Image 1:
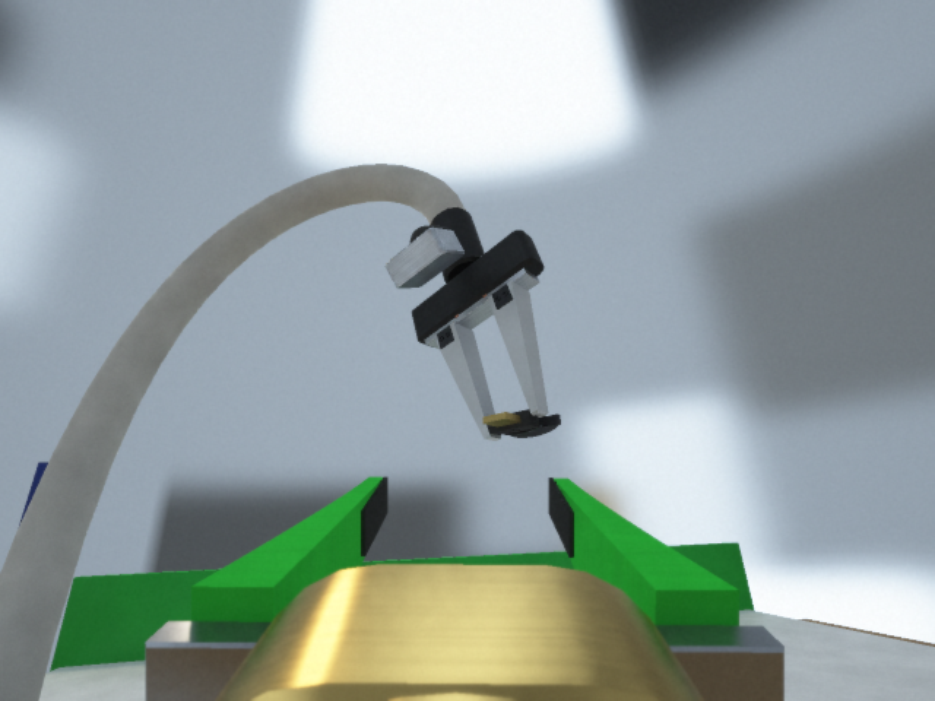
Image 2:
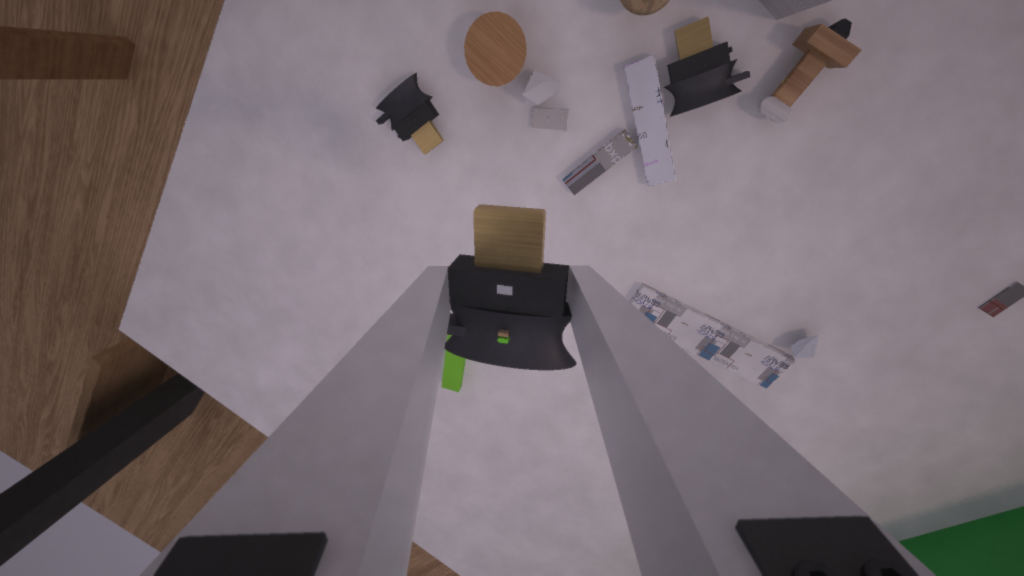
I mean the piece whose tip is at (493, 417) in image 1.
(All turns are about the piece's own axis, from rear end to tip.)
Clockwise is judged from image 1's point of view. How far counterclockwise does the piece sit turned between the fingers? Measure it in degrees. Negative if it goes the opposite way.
-15

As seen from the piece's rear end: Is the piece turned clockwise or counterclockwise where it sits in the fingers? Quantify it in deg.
counterclockwise, 15°
